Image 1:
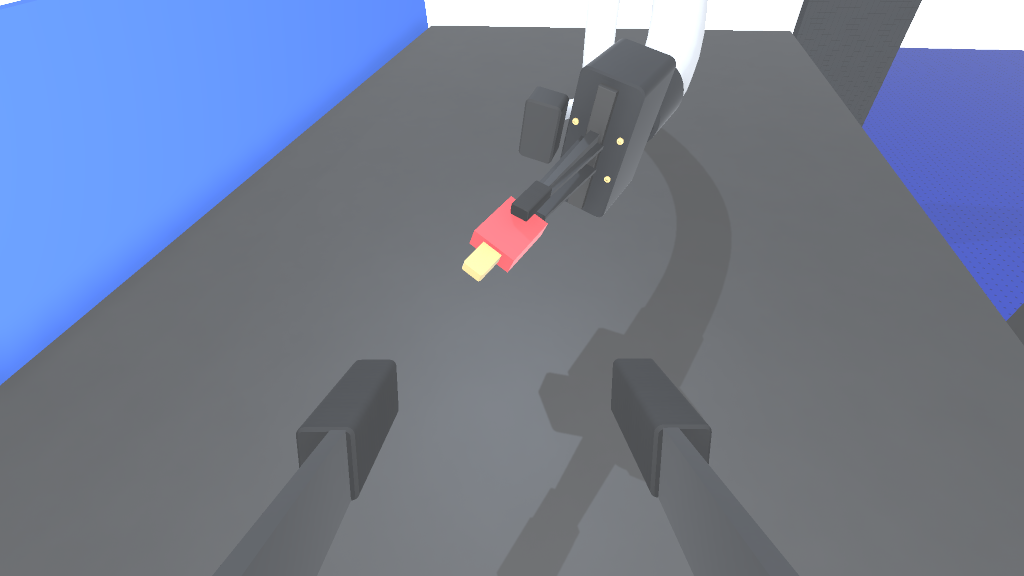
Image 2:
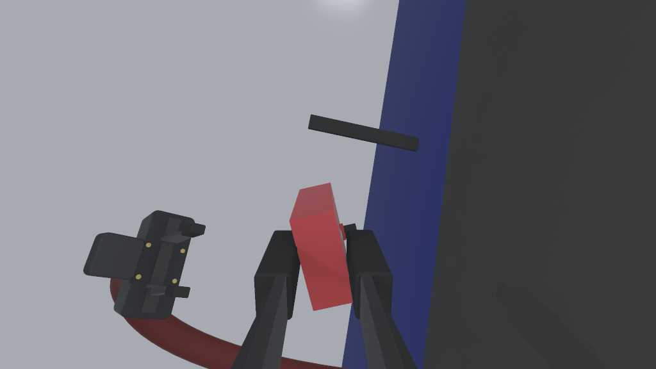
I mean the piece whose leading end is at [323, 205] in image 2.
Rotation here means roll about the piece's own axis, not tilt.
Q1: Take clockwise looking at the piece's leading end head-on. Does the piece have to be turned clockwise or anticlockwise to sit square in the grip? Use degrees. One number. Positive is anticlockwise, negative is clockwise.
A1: 12.8
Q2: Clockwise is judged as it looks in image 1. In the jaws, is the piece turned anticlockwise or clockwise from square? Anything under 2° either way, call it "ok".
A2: clockwise
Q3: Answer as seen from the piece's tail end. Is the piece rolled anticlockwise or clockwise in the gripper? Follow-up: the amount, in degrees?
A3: anticlockwise, 12.8°
